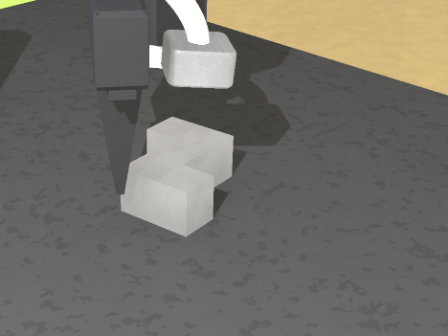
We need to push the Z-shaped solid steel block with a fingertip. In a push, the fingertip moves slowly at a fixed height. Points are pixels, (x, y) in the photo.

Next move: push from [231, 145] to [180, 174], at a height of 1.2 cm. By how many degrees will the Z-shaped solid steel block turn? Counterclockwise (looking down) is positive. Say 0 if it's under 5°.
0
